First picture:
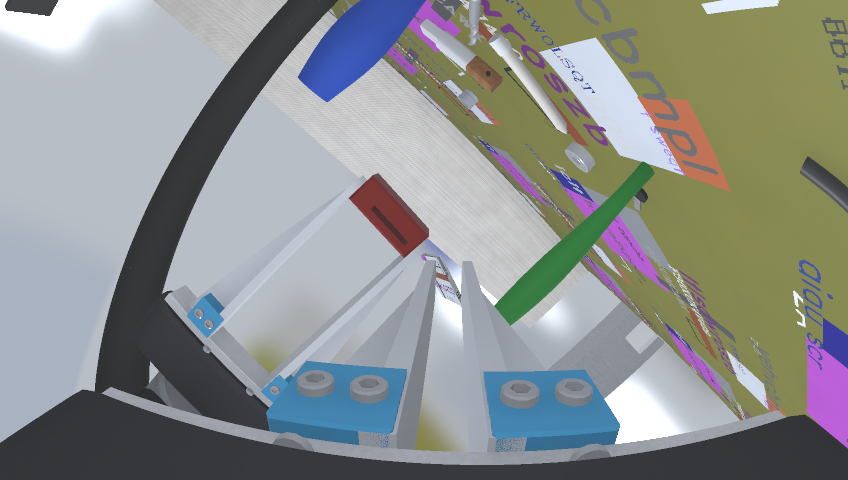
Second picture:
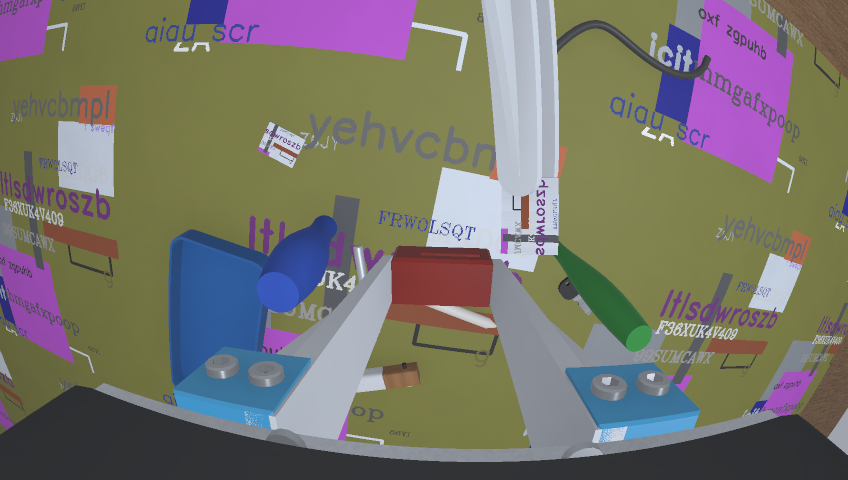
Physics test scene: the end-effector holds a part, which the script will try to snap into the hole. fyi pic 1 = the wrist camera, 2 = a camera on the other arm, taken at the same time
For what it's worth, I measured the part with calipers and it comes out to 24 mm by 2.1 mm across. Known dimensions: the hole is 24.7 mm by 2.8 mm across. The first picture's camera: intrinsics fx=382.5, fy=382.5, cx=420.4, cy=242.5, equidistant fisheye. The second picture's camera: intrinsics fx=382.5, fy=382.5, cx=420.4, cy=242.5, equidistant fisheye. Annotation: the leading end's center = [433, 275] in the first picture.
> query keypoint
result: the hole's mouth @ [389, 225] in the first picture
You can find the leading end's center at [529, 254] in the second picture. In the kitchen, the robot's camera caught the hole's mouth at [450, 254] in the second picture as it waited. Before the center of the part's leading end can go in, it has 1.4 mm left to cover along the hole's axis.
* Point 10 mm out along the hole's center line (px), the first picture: [387, 229]
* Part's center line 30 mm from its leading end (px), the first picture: [450, 281]
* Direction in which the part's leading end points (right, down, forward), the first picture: [-0.22, 0.00, 0.98]
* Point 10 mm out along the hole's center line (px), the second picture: [451, 231]
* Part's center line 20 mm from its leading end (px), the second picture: [530, 206]
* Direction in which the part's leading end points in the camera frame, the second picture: [-0.03, 1.00, 0.00]
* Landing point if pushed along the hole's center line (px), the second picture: [528, 257]
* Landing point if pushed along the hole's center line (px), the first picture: [433, 274]

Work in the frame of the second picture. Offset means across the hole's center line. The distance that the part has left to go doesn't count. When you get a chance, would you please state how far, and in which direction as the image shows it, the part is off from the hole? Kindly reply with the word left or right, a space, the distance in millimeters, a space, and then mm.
right 32.6 mm

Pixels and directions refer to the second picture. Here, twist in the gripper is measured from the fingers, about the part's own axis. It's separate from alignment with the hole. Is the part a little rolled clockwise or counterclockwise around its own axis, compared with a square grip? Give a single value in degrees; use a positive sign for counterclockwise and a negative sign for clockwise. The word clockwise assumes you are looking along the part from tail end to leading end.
29

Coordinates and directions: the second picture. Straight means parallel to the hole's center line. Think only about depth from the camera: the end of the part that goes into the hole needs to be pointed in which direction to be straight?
Away from the camera

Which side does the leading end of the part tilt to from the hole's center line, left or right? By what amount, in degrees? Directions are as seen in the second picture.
Right, 3°

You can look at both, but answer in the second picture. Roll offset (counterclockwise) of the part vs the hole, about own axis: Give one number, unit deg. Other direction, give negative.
-15

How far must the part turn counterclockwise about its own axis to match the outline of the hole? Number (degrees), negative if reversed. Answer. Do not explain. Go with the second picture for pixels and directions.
15
